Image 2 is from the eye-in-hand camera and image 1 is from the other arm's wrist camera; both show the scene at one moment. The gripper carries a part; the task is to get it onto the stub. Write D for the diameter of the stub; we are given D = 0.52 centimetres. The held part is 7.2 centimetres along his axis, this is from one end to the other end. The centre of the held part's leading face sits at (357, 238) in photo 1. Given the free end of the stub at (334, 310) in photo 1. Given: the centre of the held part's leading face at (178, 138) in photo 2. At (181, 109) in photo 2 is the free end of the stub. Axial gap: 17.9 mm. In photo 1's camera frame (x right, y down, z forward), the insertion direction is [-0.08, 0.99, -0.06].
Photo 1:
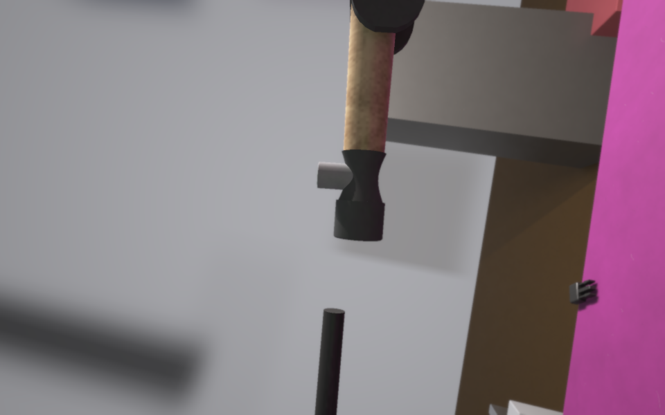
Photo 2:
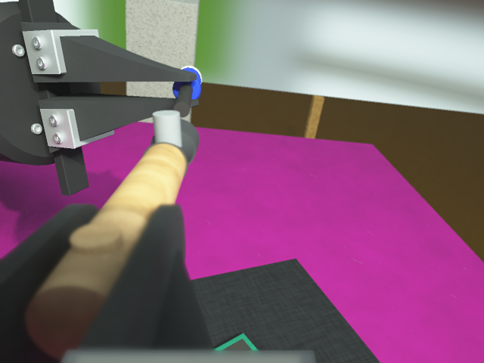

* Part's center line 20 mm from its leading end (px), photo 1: (363, 156)
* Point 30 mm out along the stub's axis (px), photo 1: (344, 187)
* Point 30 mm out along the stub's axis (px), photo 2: (175, 136)
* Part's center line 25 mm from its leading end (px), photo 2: (161, 170)
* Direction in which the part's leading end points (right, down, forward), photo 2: [0.00, -0.39, 0.92]
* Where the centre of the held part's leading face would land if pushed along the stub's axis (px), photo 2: (181, 122)
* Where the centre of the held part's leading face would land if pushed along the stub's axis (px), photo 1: (351, 312)

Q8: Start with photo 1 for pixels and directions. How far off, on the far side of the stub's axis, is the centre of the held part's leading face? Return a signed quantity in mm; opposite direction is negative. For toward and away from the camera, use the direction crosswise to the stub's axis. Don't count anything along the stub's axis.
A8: -0.2

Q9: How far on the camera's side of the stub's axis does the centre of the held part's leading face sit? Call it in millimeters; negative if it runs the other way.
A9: 0.2

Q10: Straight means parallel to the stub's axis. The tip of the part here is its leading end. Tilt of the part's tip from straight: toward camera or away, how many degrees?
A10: Away, 5°

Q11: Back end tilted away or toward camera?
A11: toward

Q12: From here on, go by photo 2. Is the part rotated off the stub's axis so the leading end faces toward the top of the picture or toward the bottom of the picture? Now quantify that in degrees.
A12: 1° down
